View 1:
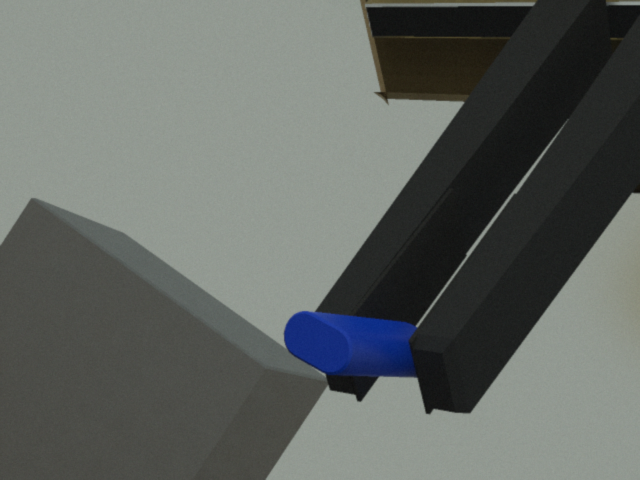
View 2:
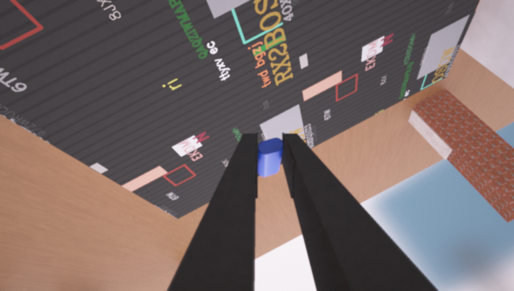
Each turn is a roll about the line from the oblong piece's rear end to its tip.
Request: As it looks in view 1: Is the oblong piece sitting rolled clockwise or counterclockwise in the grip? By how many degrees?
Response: Clockwise, 18°
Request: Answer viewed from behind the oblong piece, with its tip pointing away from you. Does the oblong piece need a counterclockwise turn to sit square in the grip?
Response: No
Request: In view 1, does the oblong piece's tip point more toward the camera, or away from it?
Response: Toward
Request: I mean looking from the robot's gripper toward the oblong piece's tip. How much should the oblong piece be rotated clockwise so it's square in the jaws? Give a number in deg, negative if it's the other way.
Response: 18
